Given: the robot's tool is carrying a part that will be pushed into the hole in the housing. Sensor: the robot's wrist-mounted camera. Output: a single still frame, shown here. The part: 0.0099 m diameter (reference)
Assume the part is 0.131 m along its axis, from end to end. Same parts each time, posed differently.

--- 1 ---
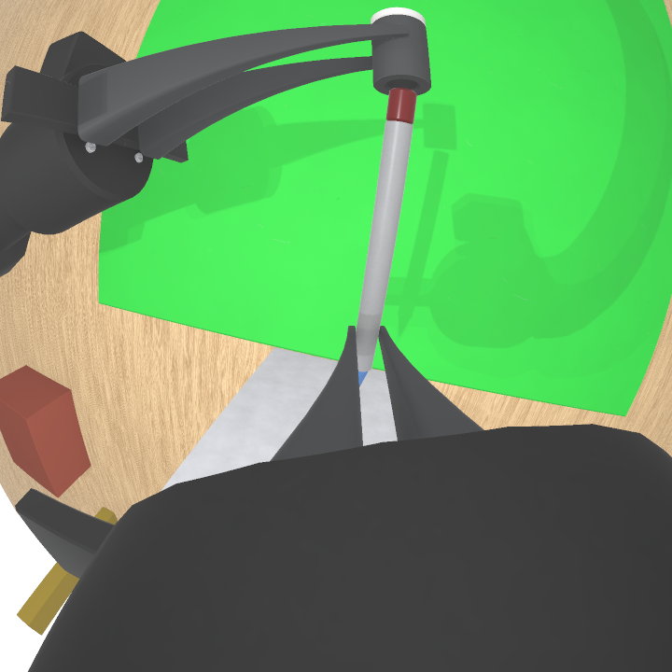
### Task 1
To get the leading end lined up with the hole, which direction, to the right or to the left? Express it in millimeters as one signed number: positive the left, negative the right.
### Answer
0.4
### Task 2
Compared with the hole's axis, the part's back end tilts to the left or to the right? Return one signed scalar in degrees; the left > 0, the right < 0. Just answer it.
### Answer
8
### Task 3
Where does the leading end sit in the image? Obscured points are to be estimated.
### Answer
(403, 90)
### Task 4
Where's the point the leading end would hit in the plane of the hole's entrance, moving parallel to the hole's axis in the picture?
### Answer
(403, 84)

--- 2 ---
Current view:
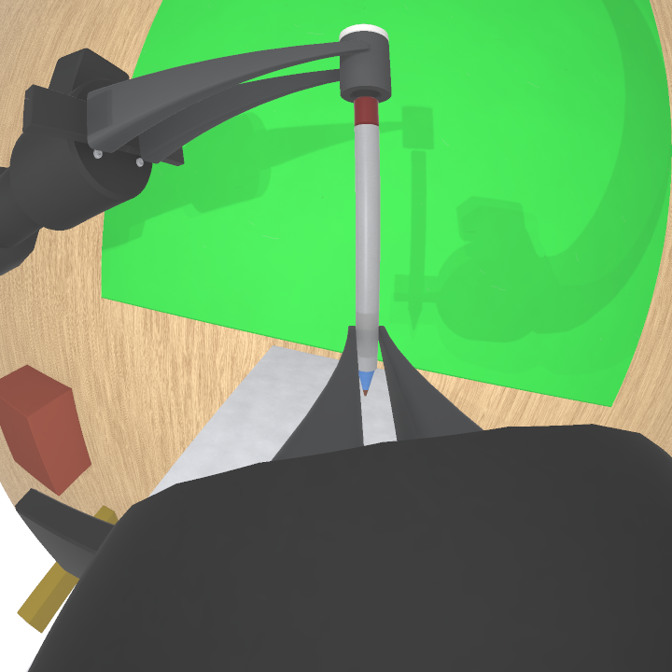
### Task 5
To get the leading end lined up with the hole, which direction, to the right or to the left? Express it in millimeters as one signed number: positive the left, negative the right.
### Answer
0.0
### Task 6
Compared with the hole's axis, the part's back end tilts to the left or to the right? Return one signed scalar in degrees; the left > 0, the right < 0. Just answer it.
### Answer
0
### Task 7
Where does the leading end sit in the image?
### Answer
(365, 99)
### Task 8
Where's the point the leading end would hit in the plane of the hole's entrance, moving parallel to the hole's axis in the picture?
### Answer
(365, 95)
